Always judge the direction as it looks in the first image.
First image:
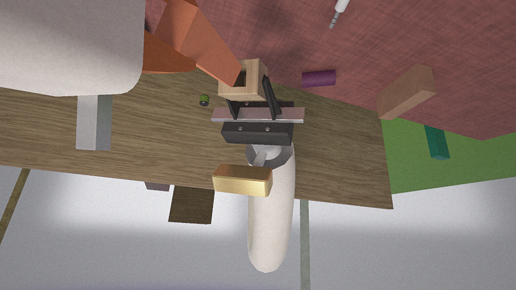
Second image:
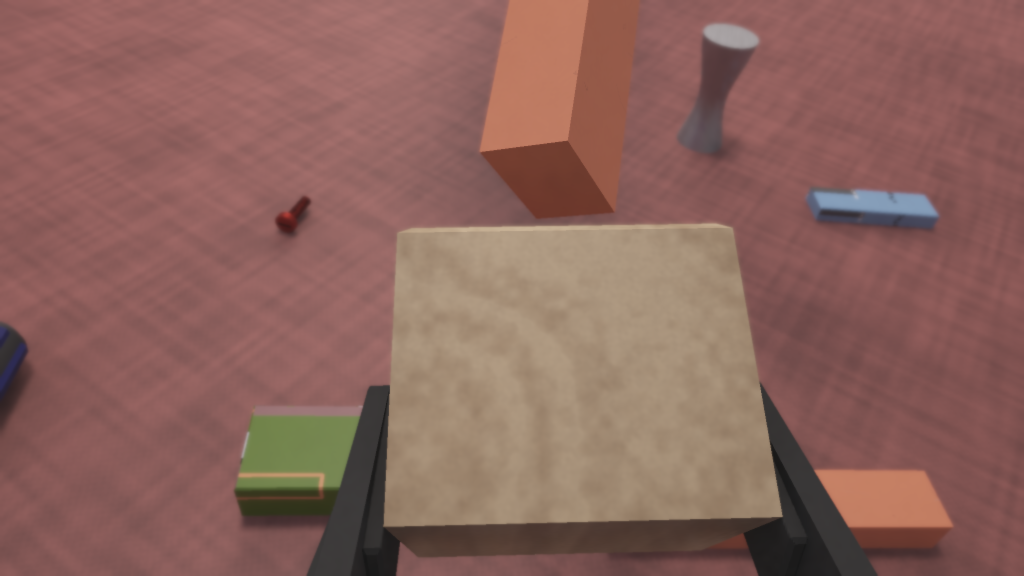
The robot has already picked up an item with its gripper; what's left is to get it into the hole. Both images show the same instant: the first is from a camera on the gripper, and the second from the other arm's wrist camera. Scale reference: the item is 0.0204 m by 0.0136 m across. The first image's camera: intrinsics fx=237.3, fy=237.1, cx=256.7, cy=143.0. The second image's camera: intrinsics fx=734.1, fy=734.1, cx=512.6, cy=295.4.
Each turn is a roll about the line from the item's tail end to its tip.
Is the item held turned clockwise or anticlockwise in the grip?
clockwise
